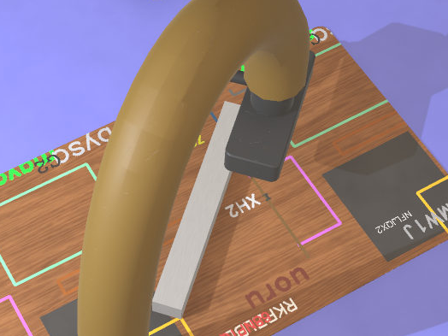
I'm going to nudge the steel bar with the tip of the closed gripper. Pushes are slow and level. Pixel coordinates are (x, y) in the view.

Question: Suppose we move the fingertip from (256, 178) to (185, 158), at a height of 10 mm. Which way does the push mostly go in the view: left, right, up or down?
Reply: left

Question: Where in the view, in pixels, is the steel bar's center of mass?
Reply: (204, 204)

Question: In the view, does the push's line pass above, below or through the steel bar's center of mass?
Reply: Above it

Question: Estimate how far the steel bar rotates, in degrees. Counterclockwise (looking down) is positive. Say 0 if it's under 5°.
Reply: 24
